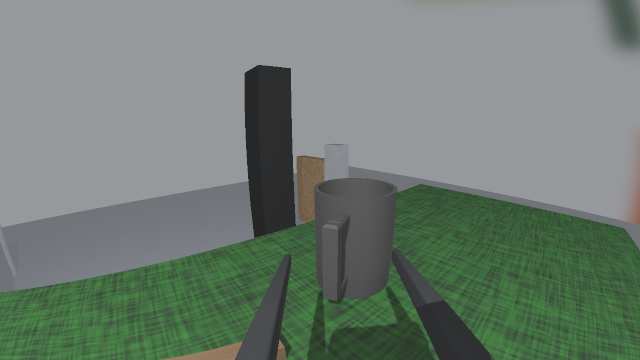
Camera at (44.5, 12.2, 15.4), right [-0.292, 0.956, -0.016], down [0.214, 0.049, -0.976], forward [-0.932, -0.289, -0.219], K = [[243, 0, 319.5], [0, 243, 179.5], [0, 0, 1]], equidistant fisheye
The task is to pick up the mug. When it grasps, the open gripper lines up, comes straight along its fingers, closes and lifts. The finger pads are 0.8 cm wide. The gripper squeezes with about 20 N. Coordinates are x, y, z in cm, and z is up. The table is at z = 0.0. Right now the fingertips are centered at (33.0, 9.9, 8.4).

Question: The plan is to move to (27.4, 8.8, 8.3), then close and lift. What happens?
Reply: It's held firmly, and lifts cleanly.

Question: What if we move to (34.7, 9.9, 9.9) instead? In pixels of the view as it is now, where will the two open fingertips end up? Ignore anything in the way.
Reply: (274, 247) and (394, 243)

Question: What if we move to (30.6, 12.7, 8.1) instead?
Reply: (349, 248) and (433, 242)

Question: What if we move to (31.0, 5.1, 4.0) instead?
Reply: (248, 281) and (322, 283)

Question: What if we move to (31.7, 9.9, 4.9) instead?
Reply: (302, 292) and (386, 288)

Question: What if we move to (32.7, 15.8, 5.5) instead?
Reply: (392, 308) and (474, 292)

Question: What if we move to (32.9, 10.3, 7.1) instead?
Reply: (301, 277) and (397, 272)

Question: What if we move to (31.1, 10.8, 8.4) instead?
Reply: (316, 245) and (406, 241)

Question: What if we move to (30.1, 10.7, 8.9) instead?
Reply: (320, 231) and (406, 227)
